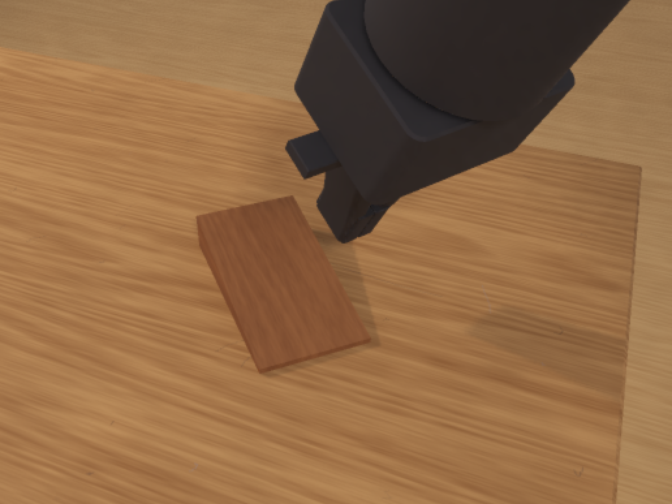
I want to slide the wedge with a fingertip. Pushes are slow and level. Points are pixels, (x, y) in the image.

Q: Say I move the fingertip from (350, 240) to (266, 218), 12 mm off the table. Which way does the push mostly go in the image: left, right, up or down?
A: left

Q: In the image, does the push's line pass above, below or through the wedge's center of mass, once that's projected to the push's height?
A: Above it

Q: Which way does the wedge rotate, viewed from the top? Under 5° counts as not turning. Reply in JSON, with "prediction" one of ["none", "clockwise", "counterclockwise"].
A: {"prediction": "counterclockwise"}
